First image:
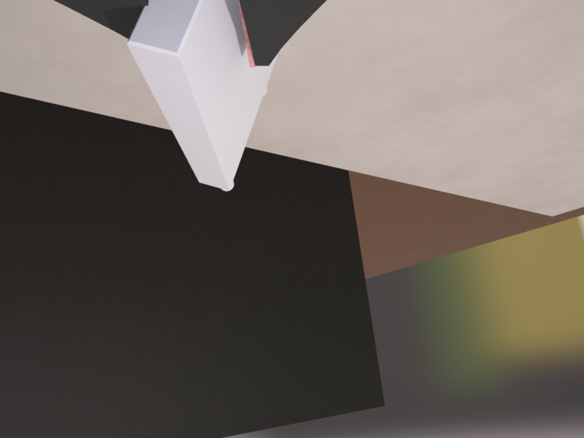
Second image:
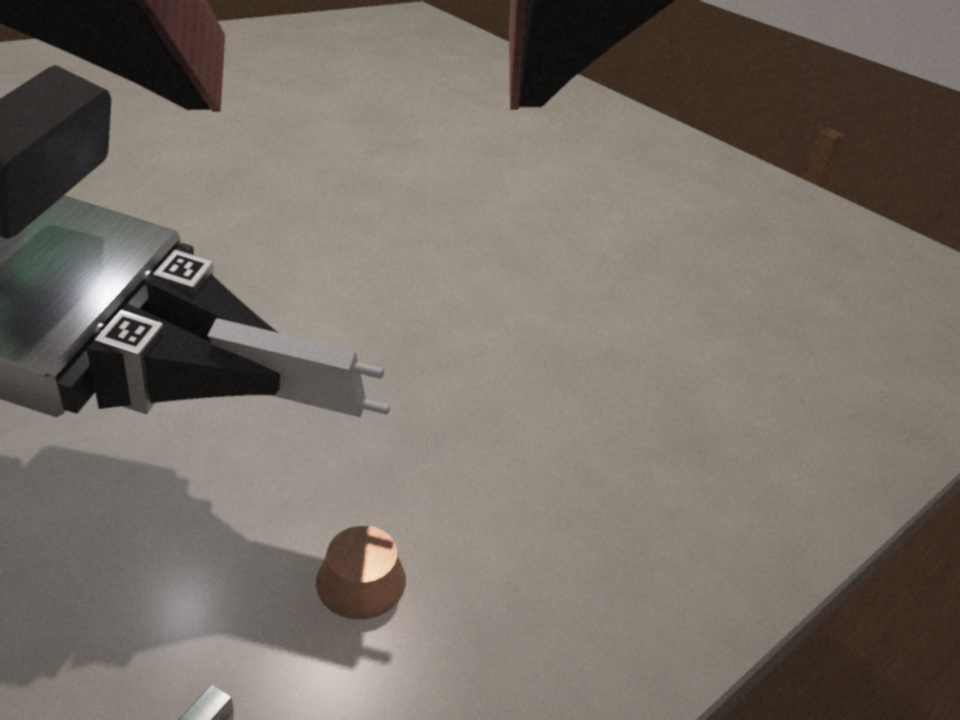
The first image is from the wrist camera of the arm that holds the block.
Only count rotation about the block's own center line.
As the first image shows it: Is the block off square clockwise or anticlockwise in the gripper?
Clockwise
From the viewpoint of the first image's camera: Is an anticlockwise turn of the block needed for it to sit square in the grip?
Yes
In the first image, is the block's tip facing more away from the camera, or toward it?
Away
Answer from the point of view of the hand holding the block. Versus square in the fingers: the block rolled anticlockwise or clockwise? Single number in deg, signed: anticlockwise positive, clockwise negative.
-17
